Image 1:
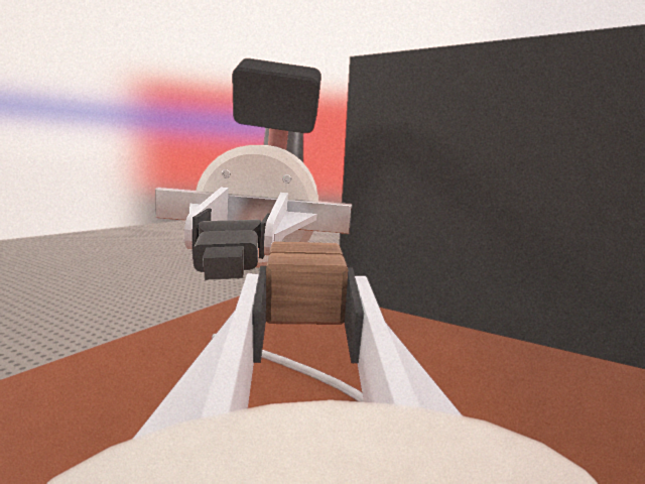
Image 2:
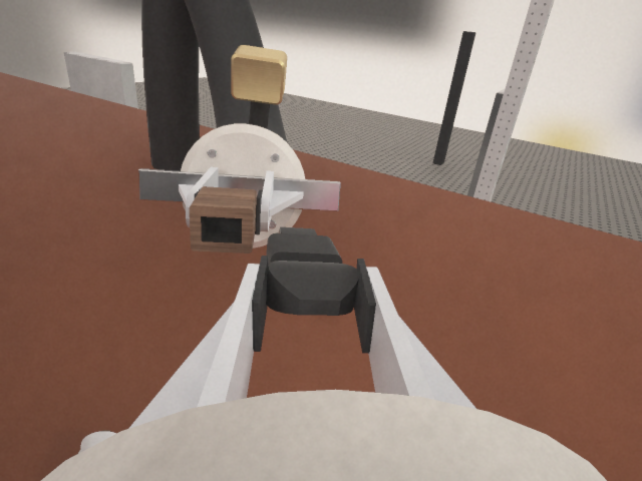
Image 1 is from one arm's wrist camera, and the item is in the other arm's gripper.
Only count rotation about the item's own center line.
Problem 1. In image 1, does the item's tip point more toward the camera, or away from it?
Toward

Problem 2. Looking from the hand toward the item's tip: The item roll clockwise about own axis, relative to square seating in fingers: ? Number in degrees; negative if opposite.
4.5

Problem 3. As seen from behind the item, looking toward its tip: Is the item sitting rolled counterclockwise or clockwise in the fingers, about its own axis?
Clockwise
